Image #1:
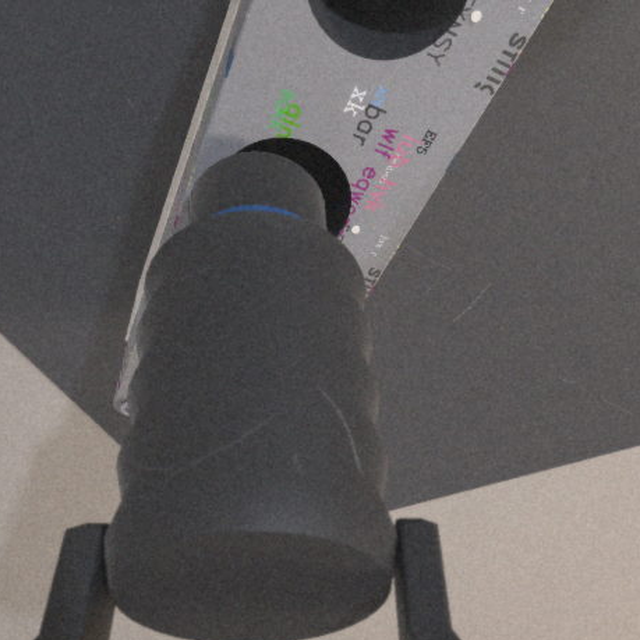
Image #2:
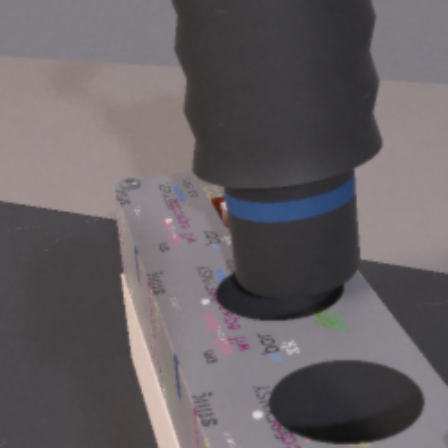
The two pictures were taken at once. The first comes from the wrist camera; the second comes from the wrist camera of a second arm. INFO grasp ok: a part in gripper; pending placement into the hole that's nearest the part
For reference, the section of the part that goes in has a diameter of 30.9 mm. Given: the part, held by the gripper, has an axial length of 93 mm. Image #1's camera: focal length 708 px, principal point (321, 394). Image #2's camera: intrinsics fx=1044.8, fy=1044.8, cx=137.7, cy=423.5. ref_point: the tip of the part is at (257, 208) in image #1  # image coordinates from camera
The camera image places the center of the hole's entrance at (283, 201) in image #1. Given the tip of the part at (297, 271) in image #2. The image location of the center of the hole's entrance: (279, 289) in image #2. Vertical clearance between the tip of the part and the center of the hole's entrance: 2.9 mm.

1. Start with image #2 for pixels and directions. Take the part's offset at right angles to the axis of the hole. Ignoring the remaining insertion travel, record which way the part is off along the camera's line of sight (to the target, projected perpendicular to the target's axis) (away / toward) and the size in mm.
Away, 4 mm

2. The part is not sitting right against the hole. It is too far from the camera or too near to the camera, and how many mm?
Too far from the camera, by 4 mm.
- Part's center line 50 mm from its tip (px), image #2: (277, 68)

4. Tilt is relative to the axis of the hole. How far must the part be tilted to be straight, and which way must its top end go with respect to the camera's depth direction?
2 degrees, top end toward the camera

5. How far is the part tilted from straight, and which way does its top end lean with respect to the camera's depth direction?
2 degrees, top end away from the camera
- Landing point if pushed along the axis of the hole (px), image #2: (298, 282)
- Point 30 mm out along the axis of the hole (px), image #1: (281, 282)
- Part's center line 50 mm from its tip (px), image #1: (255, 374)
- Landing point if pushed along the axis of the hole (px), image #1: (258, 201)
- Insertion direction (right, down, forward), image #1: [-0.02, -0.73, 0.68]
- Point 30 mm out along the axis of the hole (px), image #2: (275, 175)

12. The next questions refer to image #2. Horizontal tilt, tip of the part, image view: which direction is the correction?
Left

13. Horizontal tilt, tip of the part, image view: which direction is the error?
Right
